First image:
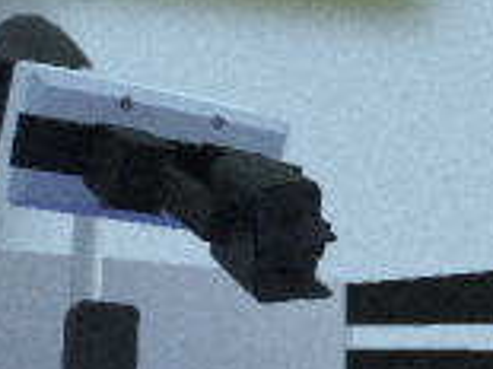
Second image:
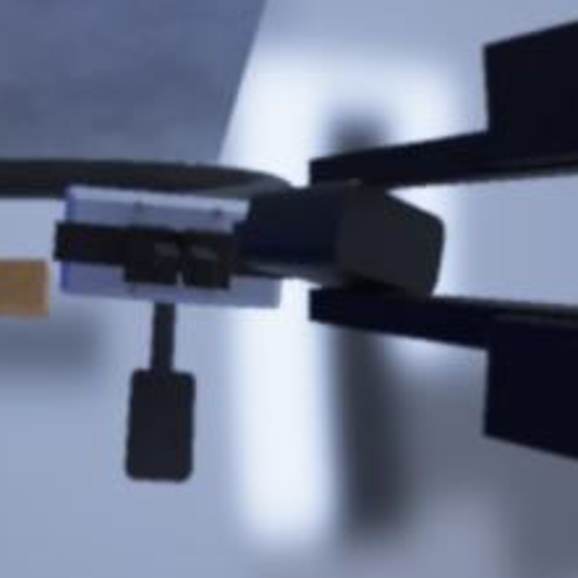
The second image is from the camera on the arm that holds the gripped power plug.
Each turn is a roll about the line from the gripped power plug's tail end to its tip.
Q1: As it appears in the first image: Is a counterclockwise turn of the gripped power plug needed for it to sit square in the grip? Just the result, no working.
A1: No

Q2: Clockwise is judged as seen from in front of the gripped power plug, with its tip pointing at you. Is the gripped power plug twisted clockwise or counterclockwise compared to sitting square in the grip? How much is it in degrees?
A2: Counterclockwise, 14 degrees

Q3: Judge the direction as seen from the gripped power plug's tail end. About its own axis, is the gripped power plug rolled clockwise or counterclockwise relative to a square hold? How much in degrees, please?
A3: Clockwise, 14 degrees
